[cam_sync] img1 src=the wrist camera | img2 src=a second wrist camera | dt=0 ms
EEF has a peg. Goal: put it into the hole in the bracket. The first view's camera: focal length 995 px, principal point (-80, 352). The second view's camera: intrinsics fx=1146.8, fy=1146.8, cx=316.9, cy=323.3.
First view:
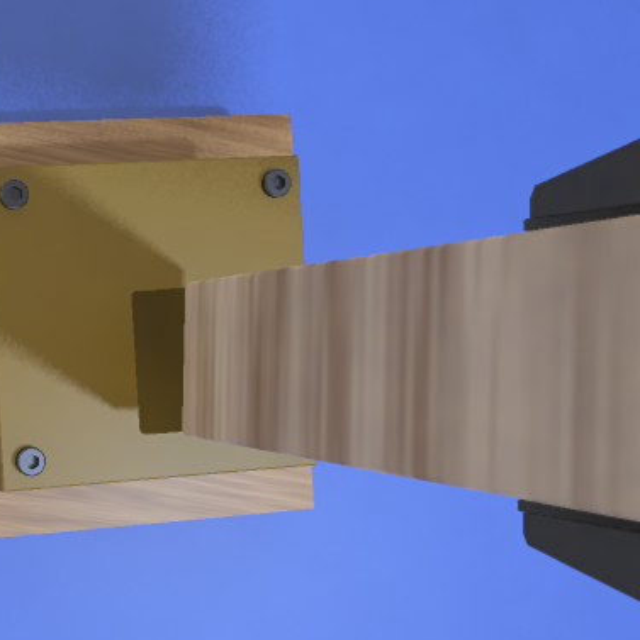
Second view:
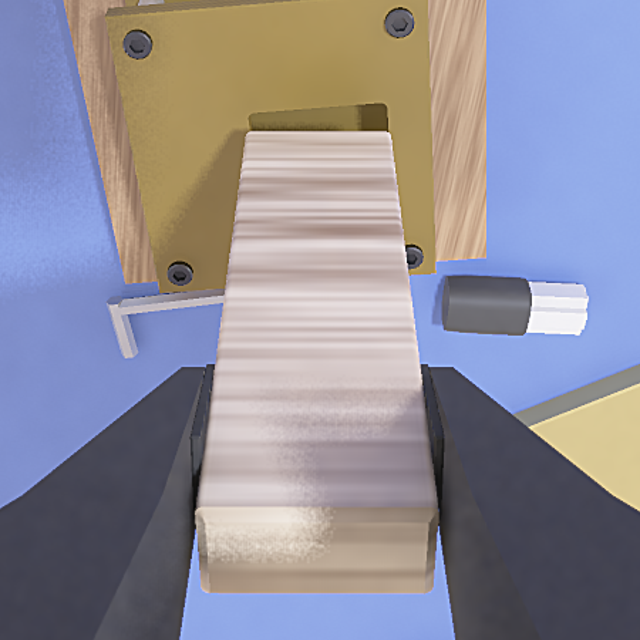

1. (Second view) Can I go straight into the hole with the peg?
Not yet. Tilt the peg's tail end 2 deg further from the camera, pivoting on its tip. Twist it 5 deg anticlockwise, as seen from its tail end. Shift the peg 2.5 mm further from the camera. Then guide it straight in.
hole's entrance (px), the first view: (170, 360)
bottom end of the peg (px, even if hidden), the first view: (216, 359)
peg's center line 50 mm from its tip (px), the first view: (403, 363)
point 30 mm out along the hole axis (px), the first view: (243, 362)
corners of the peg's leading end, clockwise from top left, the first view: (188, 288), (246, 290), (243, 429), (185, 429)
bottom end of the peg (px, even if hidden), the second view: (318, 162)
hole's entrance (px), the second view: (320, 140)
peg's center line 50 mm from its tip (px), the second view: (317, 301)
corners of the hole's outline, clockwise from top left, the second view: (247, 113), (387, 102), (390, 165), (255, 176)
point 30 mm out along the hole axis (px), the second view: (320, 214)
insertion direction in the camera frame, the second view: [0.00, -0.58, 0.82]
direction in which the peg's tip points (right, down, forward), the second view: [0.00, -0.54, 0.84]
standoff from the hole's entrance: 14.4 mm
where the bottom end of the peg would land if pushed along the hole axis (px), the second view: (318, 128)
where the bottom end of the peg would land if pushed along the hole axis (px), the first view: (183, 358)
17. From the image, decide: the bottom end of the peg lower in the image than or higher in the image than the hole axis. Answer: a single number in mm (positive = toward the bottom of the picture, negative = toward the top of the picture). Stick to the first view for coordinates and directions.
-0.4
